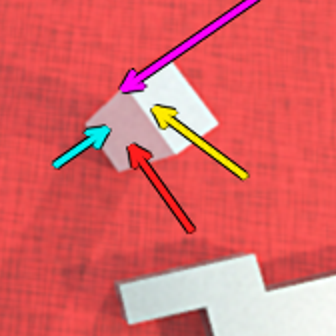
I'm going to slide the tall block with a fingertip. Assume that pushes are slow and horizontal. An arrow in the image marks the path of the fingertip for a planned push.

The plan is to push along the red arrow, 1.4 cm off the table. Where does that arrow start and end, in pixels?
From (190, 229) to (132, 147)

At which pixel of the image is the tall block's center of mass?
(138, 123)

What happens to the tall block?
It slides along with almost no turn.
